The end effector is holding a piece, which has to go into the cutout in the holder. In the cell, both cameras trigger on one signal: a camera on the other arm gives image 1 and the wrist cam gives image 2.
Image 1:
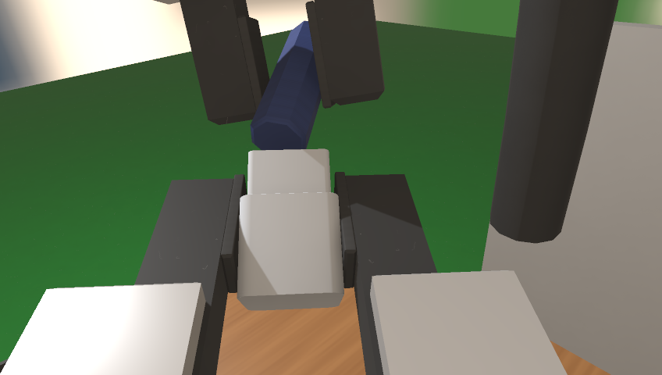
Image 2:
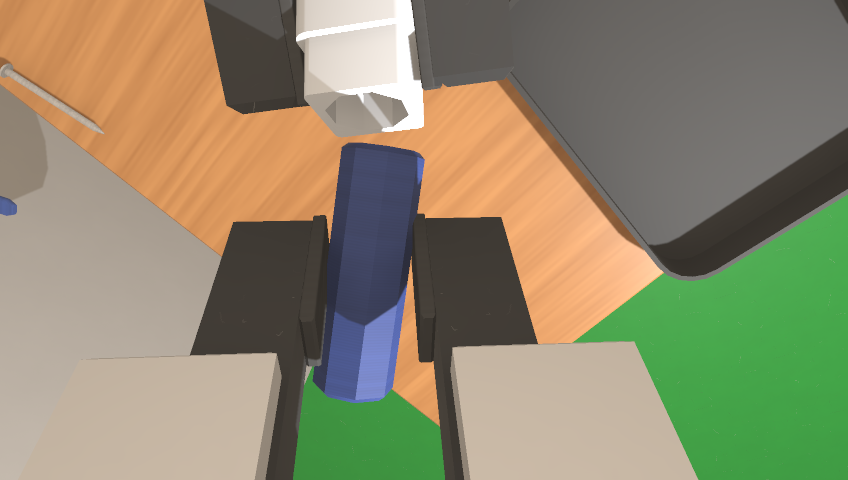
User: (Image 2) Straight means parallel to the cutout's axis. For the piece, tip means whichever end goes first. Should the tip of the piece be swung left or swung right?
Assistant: It should be swung left.

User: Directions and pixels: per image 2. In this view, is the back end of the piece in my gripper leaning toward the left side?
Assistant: Yes

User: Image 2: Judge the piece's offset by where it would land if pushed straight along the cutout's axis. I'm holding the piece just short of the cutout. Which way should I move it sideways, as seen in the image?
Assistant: Left.

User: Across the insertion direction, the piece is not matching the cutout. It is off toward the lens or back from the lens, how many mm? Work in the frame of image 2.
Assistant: Toward the lens, 1 mm.

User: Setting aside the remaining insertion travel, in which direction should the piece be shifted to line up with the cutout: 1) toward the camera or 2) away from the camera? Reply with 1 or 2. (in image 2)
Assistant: 2

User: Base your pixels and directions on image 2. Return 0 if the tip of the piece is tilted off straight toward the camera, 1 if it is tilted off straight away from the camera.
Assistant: 0
